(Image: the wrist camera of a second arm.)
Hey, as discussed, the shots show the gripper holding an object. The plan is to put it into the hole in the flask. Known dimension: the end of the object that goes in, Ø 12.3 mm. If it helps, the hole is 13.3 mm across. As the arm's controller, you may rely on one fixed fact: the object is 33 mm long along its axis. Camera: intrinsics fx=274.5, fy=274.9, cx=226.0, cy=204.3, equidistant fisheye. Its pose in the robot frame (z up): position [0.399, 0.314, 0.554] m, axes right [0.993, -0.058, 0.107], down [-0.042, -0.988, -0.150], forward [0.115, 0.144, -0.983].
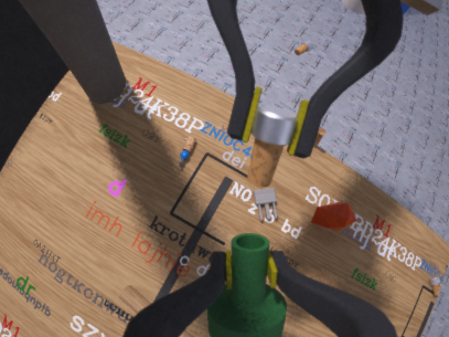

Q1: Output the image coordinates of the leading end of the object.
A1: (258,180)
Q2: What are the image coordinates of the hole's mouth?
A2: (250,241)
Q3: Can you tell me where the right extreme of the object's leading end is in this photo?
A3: (270,183)
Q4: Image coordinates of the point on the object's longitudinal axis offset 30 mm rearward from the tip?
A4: (276,117)
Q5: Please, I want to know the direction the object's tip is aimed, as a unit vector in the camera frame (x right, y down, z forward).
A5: [-0.18, 0.81, 0.55]
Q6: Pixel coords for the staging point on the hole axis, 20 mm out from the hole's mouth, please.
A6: (252,200)
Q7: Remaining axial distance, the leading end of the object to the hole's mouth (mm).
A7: 27 mm
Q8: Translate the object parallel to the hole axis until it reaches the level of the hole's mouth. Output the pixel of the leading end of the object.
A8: (256,234)
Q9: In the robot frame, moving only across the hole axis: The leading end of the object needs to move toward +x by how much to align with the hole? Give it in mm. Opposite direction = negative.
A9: -4
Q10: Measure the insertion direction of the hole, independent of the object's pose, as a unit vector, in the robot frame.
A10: [0.00, -0.87, -0.49]
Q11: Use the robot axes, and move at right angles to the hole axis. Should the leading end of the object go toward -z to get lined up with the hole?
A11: no
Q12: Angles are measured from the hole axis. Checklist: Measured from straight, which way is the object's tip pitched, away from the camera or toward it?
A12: The tip is pitched 12° away from the camera.
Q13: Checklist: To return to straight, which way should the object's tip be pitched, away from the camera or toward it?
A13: The tip should be pitched 12° toward the camera.
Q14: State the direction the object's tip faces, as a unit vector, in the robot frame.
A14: [-0.15, -0.71, -0.69]
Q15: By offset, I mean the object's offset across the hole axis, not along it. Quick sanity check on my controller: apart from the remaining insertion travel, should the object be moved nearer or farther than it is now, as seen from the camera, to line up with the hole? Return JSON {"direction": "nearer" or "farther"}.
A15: {"direction": "nearer"}
